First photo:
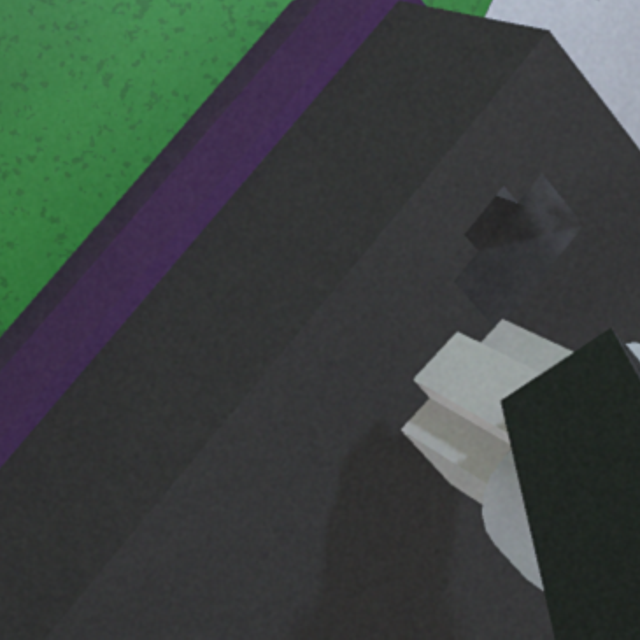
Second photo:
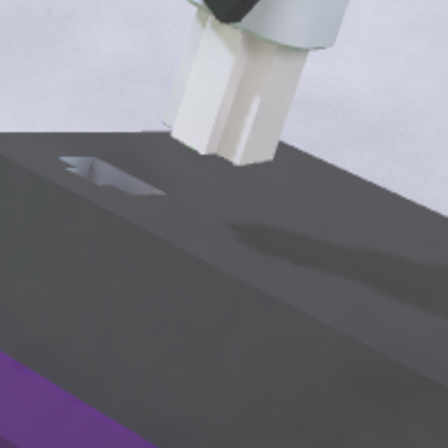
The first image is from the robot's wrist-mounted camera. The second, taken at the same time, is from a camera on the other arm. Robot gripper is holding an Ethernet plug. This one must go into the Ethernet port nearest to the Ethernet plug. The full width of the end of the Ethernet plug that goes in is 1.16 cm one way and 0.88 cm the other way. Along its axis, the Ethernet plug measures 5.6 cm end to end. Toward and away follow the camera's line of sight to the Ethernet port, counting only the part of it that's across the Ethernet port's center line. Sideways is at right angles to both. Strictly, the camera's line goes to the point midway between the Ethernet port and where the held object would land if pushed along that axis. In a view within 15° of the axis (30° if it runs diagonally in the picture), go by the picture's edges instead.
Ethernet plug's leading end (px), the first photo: (474, 400)
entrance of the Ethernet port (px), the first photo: (519, 252)
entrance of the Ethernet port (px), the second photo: (111, 175)
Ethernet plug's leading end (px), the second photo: (216, 142)
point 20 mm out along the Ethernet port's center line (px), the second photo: (161, 19)
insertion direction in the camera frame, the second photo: [-0.32, 0.94, 0.14]
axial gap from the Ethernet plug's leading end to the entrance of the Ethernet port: 10 mm
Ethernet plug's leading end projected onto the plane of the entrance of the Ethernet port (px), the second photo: (190, 222)
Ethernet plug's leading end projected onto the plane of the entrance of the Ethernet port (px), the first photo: (399, 363)
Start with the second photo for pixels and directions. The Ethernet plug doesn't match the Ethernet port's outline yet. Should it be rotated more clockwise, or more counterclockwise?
It should be rotated more counterclockwise.
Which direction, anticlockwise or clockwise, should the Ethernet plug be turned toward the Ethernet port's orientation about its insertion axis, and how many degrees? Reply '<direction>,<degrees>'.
anticlockwise,2
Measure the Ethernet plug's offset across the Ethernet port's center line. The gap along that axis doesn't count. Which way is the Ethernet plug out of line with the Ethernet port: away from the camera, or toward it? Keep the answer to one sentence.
It is out of line toward the camera.
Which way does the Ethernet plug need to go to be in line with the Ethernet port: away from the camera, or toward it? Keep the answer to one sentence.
It needs to go away from the camera.
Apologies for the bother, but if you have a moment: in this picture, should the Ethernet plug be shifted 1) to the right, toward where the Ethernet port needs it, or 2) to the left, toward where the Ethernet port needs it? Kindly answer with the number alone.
2
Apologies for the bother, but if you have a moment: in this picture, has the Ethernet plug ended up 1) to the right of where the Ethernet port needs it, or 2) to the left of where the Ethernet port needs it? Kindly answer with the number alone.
1
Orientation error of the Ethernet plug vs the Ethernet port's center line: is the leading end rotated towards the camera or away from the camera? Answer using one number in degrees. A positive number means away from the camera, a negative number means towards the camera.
7
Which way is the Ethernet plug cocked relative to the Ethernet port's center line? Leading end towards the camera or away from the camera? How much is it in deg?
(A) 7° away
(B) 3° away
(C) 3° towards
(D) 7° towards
A
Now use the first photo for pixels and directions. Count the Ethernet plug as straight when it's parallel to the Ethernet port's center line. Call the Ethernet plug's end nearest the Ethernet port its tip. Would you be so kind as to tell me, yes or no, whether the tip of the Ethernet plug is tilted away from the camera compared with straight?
Yes
